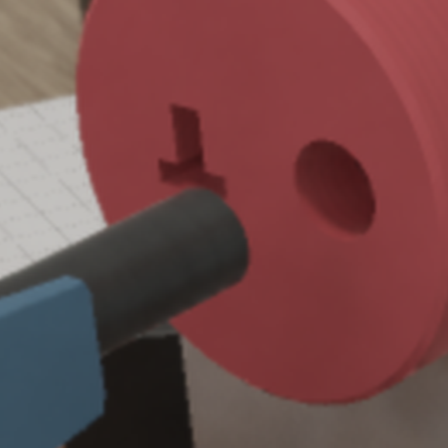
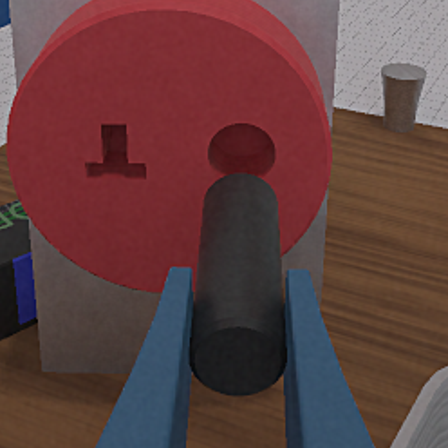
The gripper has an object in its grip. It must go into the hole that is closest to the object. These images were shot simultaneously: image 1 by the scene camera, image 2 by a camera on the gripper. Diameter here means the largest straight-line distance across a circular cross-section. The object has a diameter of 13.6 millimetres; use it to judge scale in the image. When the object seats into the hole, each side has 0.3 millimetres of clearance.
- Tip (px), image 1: (214, 235)
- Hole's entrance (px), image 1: (334, 190)
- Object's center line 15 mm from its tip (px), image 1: (132, 276)
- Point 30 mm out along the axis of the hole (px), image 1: (182, 269)
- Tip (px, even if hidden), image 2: (240, 203)
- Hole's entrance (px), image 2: (241, 154)
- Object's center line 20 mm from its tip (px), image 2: (239, 268)
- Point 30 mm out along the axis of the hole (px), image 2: (240, 233)
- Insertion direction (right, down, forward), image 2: [0.01, -0.37, 0.93]
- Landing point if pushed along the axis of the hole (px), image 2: (241, 144)
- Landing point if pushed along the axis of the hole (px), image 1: (332, 175)
